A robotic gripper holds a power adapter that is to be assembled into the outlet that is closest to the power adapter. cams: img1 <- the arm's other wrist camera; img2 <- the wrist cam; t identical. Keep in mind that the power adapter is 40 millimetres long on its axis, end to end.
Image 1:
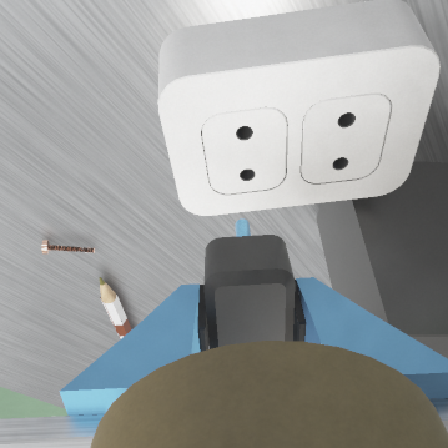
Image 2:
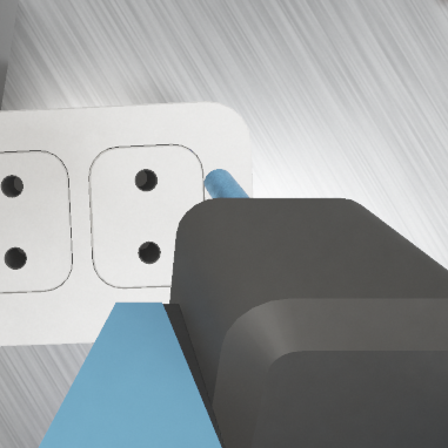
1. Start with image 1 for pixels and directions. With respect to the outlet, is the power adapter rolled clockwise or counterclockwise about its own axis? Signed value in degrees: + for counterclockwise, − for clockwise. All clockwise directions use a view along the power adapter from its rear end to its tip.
-3

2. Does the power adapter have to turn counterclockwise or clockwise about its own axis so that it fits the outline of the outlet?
Counterclockwise

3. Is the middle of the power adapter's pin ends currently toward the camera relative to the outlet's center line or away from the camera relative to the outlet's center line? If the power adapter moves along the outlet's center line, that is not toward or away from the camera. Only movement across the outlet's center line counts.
Away

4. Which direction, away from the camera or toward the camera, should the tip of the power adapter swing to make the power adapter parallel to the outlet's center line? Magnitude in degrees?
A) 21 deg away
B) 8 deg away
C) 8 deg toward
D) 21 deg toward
D

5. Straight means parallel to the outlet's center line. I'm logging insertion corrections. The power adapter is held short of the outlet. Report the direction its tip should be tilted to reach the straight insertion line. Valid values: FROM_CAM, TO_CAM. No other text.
TO_CAM

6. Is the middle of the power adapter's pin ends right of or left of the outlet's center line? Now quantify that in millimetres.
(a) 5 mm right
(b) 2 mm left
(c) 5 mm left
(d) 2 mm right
c

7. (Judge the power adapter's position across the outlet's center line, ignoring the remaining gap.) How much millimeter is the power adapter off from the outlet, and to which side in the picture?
5 mm to the left
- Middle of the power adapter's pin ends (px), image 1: (243, 251)
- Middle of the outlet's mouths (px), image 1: (246, 155)
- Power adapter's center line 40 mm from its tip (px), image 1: (251, 330)
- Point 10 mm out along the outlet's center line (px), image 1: (248, 173)
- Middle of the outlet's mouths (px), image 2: (147, 216)
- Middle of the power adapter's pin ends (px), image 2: (210, 233)
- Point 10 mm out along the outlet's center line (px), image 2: (153, 221)
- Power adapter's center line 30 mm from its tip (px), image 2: (290, 380)
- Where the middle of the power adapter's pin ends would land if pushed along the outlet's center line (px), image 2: (165, 207)
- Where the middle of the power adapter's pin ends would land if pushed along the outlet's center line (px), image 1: (233, 161)
